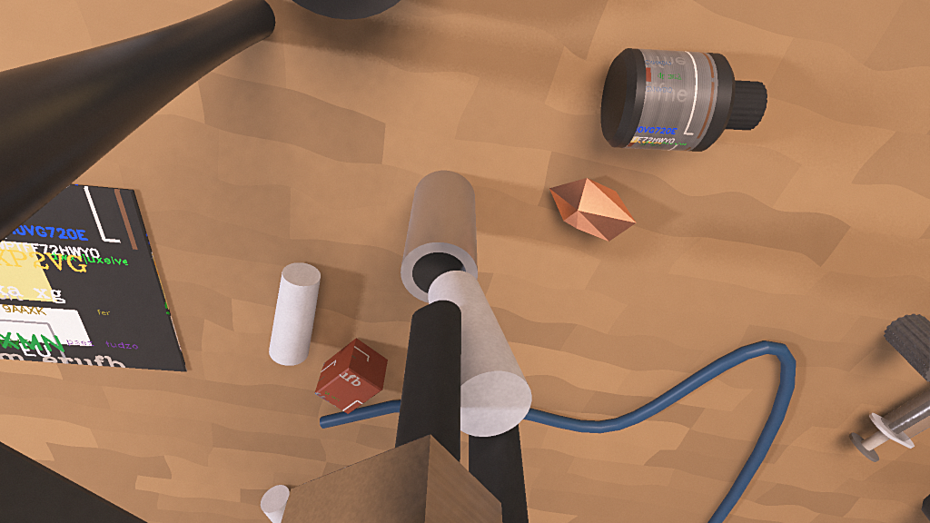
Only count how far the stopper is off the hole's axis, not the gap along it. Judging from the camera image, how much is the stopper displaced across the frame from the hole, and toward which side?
4.4 mm toward the right
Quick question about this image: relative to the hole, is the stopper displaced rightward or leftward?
It's displaced rightward.
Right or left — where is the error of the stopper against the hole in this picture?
Right
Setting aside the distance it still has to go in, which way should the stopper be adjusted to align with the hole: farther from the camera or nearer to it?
Farther
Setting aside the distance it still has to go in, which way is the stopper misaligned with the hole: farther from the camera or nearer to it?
Nearer
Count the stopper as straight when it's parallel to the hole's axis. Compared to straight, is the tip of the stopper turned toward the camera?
No
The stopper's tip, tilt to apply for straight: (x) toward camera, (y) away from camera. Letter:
x
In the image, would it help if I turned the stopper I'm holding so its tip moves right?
Yes
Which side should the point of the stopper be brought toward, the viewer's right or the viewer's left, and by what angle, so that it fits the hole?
The viewer's right, 10.0°
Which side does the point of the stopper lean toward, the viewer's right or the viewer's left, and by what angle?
The viewer's left, 10.0°
